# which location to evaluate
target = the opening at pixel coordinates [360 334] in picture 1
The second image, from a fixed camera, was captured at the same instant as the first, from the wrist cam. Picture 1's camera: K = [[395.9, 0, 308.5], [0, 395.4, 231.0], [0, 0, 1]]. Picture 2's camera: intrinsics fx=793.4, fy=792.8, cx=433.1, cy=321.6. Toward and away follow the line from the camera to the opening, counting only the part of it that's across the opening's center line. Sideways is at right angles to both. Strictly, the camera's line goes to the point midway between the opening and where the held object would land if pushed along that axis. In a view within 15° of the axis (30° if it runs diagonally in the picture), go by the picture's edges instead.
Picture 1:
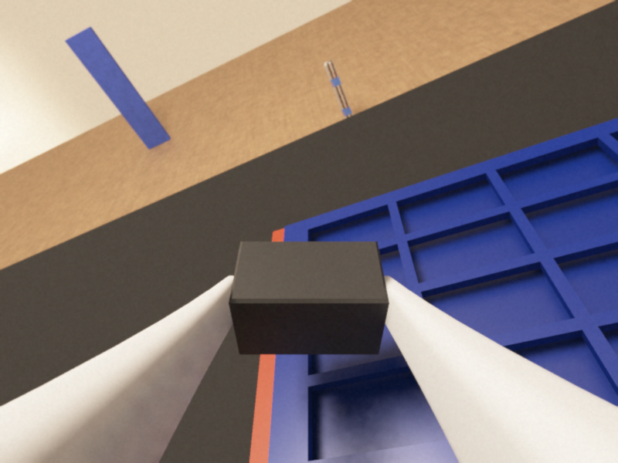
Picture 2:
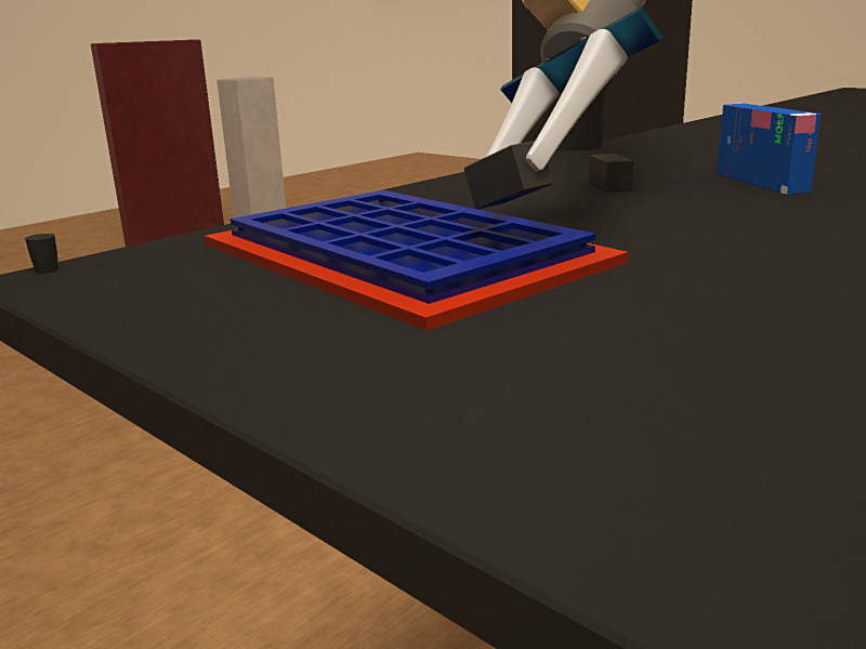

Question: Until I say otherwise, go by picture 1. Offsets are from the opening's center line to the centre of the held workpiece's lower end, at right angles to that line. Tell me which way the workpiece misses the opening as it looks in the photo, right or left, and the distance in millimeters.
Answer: Left, 14.1 millimeters
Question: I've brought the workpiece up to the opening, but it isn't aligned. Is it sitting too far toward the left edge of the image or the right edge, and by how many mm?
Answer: The left edge, 14.1 mm
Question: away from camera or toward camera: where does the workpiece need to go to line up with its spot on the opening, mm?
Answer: away from camera, 4.6 mm
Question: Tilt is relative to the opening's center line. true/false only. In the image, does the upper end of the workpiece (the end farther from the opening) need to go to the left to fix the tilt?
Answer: true
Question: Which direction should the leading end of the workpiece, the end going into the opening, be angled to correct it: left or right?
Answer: right
